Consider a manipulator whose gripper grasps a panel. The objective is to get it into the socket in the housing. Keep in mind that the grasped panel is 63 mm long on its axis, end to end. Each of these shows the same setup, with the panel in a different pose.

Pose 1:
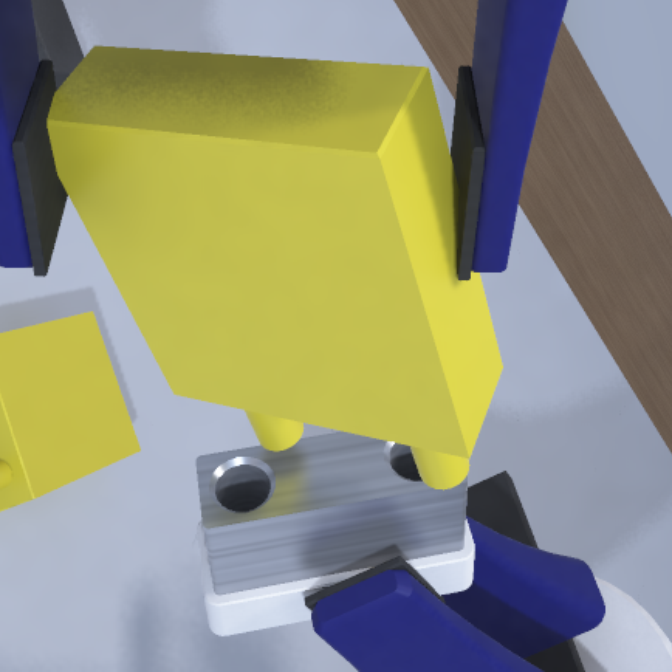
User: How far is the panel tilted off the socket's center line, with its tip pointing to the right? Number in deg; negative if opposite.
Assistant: 12
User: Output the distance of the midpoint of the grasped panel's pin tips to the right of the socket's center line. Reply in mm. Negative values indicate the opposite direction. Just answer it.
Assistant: 4
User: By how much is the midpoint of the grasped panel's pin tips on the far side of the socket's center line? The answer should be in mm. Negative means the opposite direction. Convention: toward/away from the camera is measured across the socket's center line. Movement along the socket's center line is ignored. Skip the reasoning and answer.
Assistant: -1
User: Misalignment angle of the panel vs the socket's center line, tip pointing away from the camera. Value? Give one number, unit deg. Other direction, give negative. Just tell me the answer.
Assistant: 2
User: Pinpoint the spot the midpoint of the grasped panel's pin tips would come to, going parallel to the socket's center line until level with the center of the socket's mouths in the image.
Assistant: (361, 473)

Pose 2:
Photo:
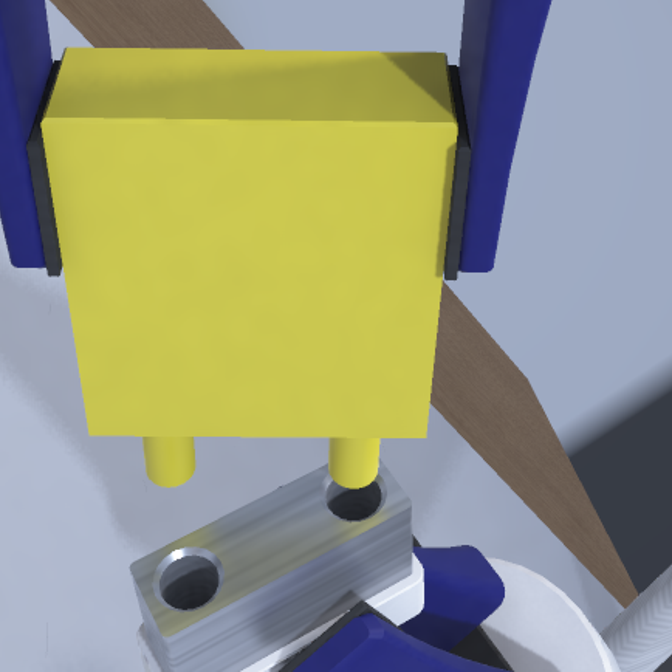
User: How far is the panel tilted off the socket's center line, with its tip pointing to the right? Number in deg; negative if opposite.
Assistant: -4
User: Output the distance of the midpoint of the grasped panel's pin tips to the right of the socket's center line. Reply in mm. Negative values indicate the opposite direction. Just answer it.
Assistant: 0
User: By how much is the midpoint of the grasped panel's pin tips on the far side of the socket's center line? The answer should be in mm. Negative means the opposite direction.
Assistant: 7
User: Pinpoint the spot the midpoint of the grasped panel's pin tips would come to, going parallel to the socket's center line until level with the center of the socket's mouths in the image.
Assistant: (264, 487)

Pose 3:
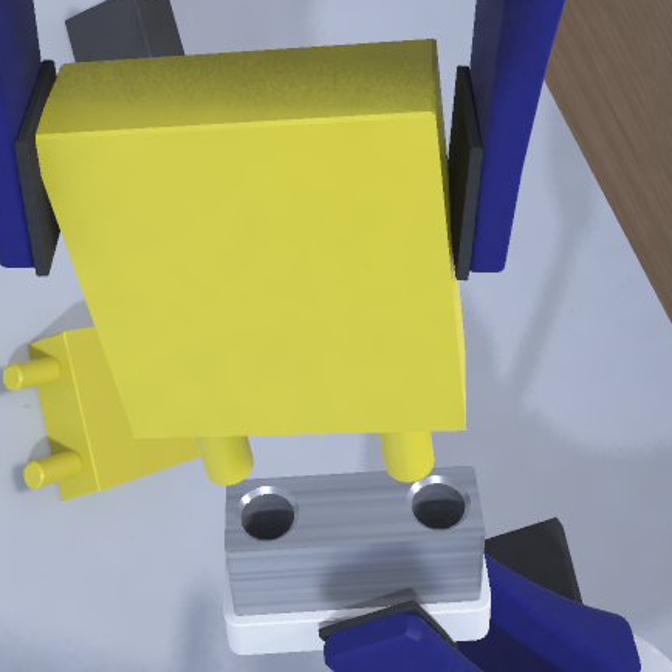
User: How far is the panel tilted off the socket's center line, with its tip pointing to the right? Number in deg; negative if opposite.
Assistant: 5
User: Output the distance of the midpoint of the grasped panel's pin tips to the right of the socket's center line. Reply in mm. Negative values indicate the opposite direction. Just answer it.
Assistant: -4
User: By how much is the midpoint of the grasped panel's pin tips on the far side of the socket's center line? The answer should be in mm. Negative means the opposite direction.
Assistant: -2
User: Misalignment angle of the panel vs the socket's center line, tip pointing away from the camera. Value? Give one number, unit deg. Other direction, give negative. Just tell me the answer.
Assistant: 0
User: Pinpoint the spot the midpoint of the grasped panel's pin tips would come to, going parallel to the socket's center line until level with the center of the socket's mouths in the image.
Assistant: (322, 523)

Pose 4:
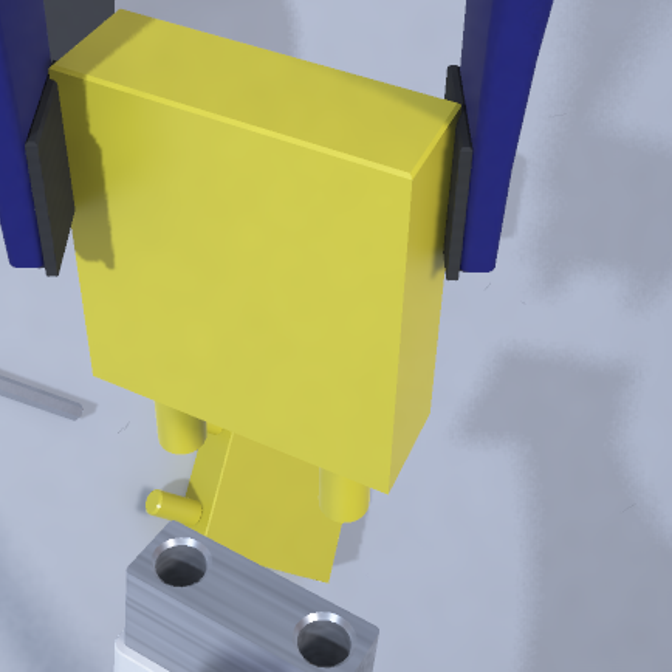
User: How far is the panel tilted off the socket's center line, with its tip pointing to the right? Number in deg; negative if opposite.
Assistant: 4
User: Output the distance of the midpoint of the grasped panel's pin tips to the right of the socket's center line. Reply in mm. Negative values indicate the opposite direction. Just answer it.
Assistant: 0
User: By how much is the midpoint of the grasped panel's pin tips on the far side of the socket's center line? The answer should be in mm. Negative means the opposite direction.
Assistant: 0
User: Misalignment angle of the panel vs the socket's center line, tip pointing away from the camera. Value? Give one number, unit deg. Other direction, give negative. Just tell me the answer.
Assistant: 8
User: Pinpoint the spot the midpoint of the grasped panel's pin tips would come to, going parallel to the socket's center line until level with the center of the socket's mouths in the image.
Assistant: (249, 598)

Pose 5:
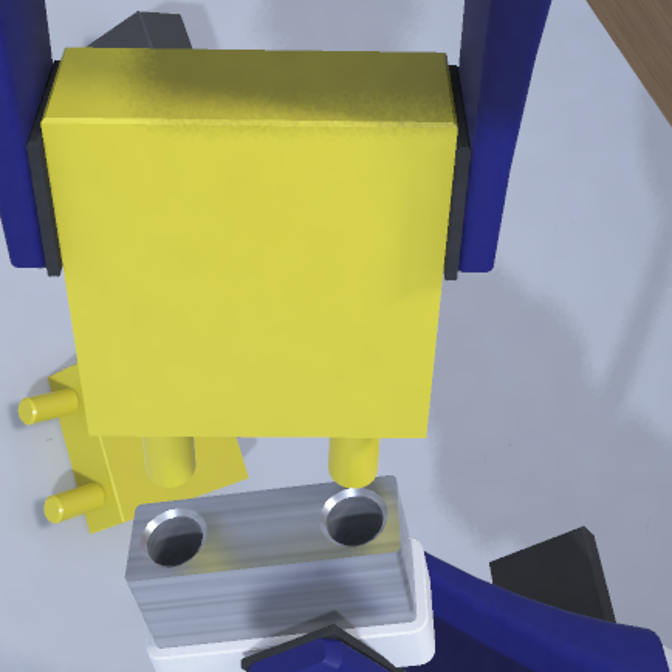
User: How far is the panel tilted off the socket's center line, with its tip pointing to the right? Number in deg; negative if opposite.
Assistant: -10
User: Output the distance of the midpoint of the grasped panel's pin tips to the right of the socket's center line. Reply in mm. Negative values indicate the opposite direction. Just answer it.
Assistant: 2
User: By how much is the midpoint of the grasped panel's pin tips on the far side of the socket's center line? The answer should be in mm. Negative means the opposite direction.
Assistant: 5
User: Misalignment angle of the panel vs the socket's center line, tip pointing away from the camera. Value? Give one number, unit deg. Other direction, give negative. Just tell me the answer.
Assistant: 4
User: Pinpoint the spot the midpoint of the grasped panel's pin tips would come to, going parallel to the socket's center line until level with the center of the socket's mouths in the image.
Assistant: (269, 491)
